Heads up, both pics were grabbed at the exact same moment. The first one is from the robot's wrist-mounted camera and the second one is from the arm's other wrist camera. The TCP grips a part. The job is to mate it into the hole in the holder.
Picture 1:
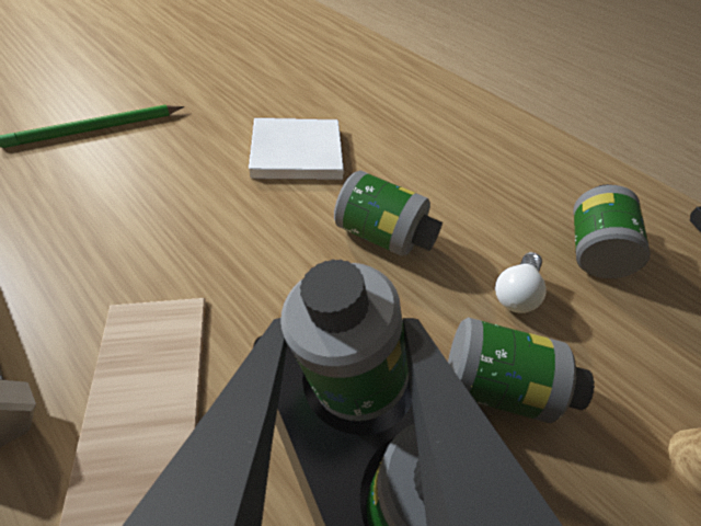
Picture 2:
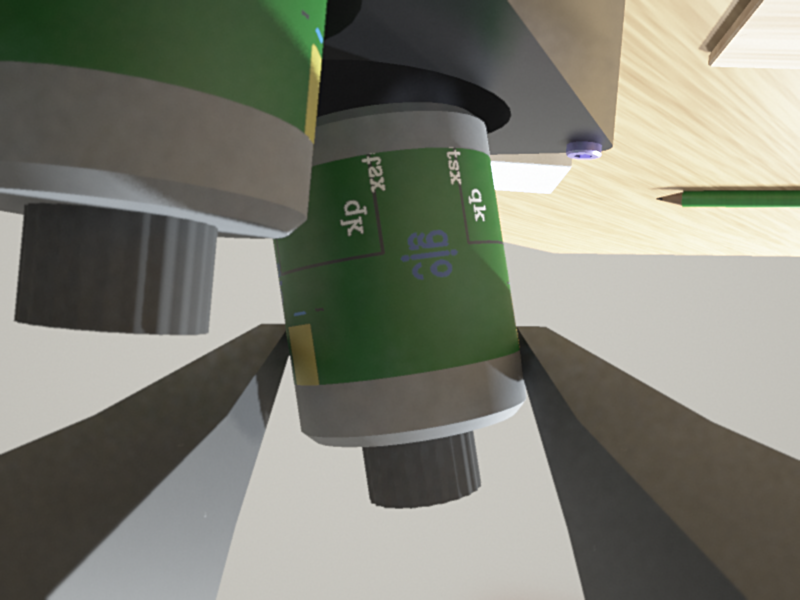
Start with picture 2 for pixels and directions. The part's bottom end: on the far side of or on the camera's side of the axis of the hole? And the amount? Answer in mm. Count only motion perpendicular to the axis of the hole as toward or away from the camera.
1 mm to the camera's side
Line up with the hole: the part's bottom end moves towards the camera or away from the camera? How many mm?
1 mm away
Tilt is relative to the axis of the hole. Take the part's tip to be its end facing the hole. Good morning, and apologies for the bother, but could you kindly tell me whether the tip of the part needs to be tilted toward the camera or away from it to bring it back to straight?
Toward
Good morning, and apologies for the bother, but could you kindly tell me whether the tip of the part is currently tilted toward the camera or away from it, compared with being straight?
Away
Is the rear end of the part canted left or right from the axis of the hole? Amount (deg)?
13 degrees right
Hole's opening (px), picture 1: (359, 377)
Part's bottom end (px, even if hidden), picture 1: (360, 374)
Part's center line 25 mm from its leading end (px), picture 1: (351, 344)
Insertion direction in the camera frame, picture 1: [-0.08, 0.64, 0.77]
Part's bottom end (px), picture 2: (372, 136)
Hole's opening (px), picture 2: (376, 108)
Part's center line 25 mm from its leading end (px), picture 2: (393, 277)
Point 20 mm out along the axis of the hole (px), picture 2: (366, 221)
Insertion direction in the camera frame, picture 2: [0.09, -1.00, 0.01]
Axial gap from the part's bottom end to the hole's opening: 5 mm
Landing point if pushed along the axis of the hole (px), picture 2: (374, 107)
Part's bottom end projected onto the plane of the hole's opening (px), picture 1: (359, 379)
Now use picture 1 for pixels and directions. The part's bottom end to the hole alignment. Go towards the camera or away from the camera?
Away
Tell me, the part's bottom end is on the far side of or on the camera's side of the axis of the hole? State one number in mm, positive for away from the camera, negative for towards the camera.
-1
